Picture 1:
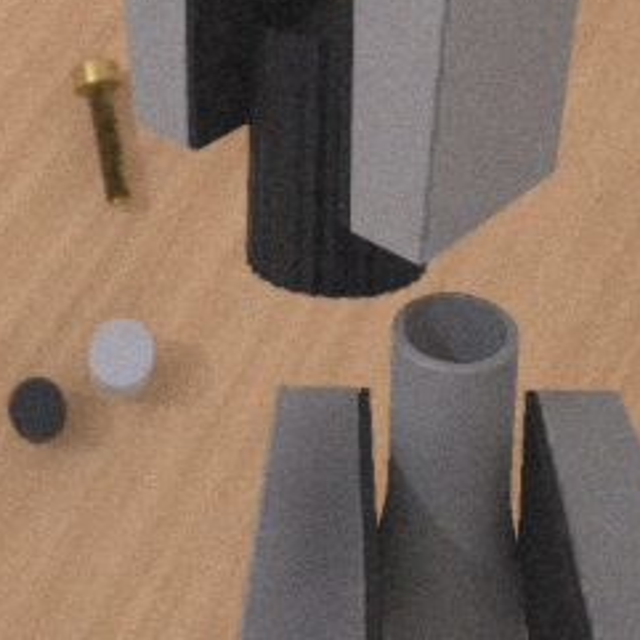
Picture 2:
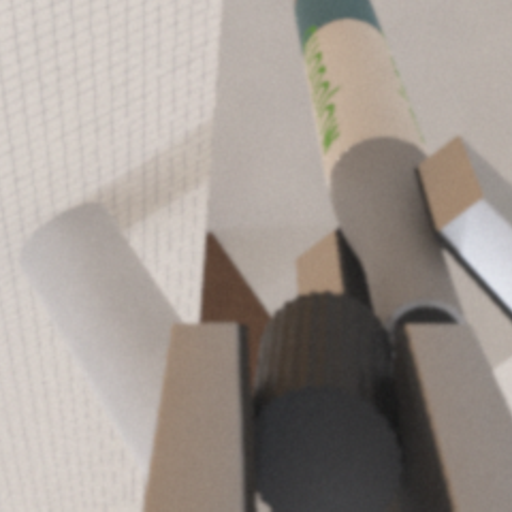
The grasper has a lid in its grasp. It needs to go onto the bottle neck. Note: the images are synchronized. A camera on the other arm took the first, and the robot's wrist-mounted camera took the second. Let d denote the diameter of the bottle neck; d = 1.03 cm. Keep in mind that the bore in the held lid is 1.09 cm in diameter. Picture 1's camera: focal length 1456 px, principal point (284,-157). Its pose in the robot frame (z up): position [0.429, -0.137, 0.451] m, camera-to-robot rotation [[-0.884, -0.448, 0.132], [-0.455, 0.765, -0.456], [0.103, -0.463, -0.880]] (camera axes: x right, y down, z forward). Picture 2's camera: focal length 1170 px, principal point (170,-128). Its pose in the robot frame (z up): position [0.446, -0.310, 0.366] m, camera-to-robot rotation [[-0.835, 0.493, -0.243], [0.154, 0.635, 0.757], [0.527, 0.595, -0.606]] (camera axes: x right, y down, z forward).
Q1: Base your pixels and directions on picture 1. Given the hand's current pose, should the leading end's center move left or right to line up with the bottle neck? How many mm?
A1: Right, 10 mm
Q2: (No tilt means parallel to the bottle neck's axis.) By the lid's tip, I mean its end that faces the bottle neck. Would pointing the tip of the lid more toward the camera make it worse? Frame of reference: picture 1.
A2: Yes
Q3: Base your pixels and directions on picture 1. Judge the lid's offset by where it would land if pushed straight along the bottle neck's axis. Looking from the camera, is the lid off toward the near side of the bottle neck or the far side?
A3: Far side
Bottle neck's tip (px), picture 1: (455,329)
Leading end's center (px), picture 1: (336,259)
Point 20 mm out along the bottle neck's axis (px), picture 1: (464,109)
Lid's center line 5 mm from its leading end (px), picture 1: (338,203)
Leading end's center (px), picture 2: (326,354)
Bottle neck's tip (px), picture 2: (425,337)
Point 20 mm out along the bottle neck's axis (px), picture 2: (461,463)
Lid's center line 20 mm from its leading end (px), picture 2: (322,453)
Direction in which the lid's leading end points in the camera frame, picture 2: [0.15, -0.09, 0.98]
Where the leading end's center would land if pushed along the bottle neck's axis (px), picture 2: (325,345)
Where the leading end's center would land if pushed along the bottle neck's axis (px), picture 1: (336,277)
